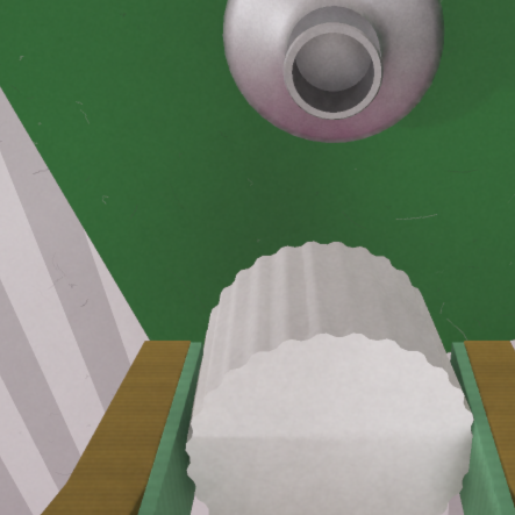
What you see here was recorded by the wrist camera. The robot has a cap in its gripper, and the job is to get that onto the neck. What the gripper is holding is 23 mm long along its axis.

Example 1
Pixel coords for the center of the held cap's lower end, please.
(320, 343)

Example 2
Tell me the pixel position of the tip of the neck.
(333, 74)

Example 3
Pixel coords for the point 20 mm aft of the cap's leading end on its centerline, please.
(330, 436)

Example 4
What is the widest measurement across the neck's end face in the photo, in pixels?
96 px

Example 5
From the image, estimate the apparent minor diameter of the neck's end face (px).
93 px

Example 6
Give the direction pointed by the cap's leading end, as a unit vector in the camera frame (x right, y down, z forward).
[-0.07, -0.40, 0.91]

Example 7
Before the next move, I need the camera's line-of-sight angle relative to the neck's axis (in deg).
19.7°

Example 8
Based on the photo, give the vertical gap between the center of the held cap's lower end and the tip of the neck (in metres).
0.0918 m

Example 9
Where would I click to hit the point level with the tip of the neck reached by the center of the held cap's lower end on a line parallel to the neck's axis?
(327, 102)

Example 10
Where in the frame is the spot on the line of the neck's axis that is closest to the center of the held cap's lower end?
(330, 303)

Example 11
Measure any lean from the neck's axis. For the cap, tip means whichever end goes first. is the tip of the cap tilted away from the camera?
yes

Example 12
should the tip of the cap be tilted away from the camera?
no

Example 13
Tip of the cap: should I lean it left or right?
Right.

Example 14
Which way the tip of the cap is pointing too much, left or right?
It points too much to the left.

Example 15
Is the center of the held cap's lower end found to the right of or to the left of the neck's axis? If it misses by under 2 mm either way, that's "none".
none

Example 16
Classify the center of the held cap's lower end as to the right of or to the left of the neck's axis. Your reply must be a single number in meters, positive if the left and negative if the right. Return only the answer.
0.0013

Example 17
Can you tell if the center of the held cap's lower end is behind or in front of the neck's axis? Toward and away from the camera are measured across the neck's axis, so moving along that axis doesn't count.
Behind
